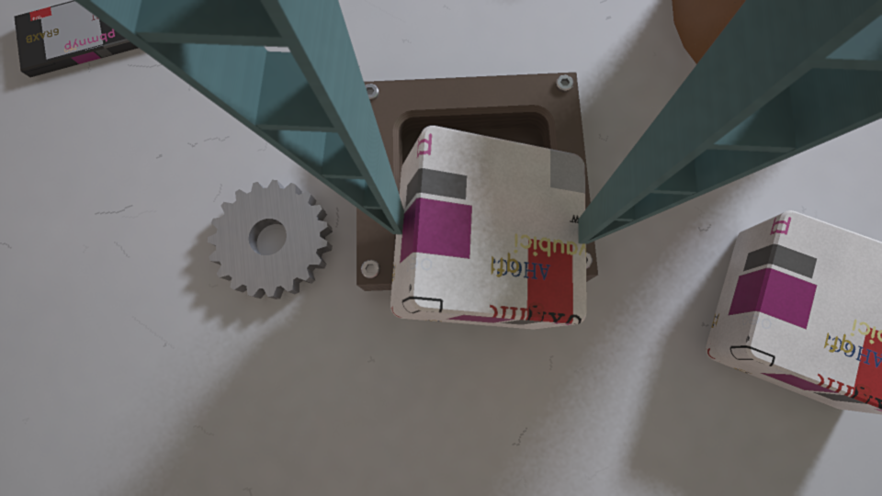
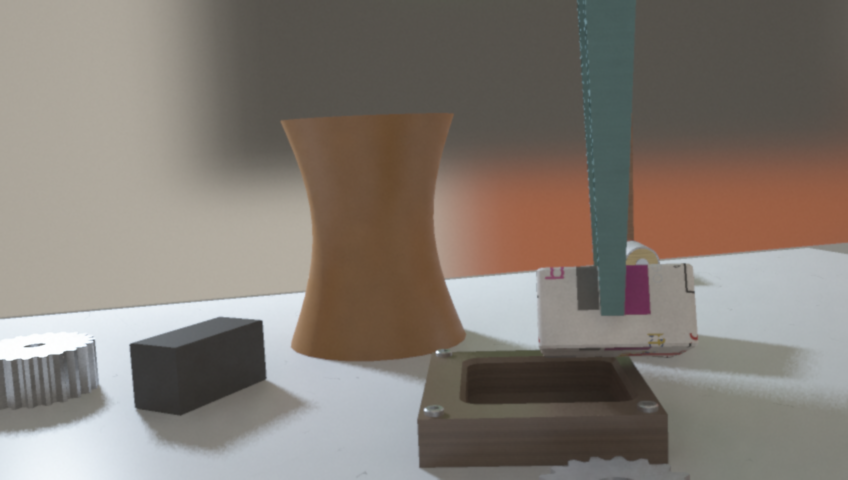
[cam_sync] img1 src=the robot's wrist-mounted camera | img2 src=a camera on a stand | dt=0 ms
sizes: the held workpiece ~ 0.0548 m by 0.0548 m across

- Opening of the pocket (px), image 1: (476, 183)
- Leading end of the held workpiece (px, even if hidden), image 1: (472, 245)
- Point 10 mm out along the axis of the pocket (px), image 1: (477, 173)
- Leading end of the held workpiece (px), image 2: (614, 352)
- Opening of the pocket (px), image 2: (543, 377)
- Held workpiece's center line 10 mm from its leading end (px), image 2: (612, 325)
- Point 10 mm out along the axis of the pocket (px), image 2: (542, 351)
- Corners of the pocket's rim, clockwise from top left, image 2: (467, 359), (609, 355), (635, 399), (464, 403)
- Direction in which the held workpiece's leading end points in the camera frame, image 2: [0.00, 0.98, -0.20]
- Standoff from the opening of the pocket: 10 mm
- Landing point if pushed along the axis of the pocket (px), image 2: (614, 378)
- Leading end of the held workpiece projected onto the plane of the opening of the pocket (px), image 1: (471, 251)
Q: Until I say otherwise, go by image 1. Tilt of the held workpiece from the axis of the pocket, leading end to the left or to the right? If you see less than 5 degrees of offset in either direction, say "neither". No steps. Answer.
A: Left
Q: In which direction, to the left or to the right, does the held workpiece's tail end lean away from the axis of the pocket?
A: Right
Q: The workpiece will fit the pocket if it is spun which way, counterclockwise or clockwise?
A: counterclockwise
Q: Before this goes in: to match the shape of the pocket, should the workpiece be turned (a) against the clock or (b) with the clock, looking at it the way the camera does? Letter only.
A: a
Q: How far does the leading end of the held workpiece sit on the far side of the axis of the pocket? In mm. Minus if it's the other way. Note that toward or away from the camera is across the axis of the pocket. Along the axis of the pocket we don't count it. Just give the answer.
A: -27
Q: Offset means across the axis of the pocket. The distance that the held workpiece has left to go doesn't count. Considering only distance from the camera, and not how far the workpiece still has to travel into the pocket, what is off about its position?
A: It is too close to the camera
